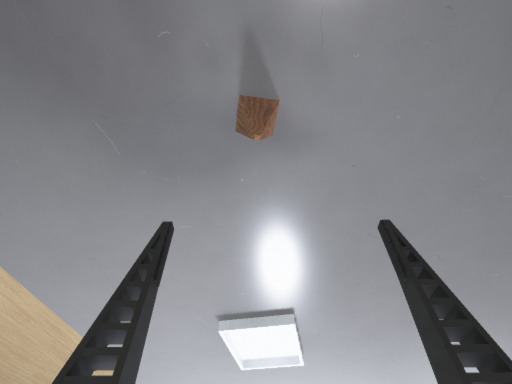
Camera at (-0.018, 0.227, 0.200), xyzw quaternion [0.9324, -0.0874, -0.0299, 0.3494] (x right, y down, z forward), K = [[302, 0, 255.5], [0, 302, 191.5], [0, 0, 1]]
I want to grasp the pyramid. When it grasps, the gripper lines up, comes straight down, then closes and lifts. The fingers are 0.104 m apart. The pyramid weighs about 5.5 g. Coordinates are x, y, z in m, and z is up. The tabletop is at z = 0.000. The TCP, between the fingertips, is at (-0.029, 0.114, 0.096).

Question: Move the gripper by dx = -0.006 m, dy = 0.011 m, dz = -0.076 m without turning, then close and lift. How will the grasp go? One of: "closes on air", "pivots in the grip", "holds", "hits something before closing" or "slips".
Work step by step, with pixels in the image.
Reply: Open fingertips: (181, 131) and (335, 130)
Their height above the table: 0.019 m
Way in: clear.
The fingers overlap it by 0.011 m from their tips.
Width at the pads: 0.012 m
Once gripped, the pads press on it about 25° from head-on.
Weight: about 5.5 g
Center of mass: (256, 121), 0.001 m horizontally from the middle of where it's gripped
The pads can hold that.
Answer: holds

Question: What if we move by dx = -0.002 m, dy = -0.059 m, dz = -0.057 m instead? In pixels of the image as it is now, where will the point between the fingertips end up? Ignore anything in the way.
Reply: (280, 221)

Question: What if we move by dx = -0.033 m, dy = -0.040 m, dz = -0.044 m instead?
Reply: (234, 222)

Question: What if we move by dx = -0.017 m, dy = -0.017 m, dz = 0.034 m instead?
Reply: (248, 307)

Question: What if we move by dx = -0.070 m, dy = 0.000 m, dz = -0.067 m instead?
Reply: (171, 166)

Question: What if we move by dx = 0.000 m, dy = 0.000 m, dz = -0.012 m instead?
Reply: (274, 208)

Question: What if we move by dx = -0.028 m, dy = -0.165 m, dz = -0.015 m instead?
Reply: (269, 338)

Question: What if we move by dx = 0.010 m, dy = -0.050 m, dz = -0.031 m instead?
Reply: (298, 237)

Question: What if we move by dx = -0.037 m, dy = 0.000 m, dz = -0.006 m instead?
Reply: (207, 225)
